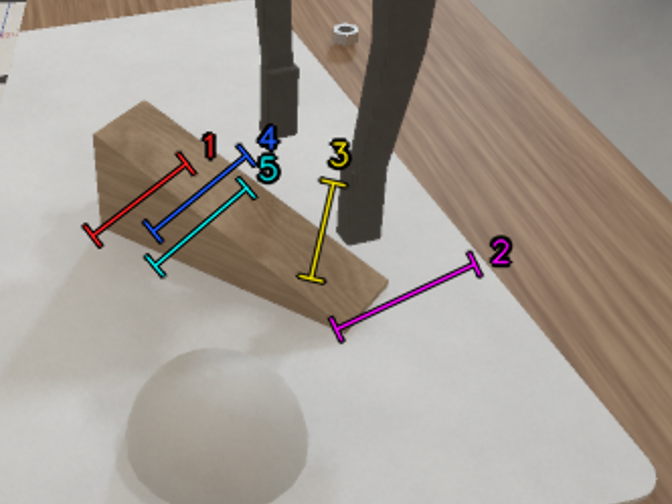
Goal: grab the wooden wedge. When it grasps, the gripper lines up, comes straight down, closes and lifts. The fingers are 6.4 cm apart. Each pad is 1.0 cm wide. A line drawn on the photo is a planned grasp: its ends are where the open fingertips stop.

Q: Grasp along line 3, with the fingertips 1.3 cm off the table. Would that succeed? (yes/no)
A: no
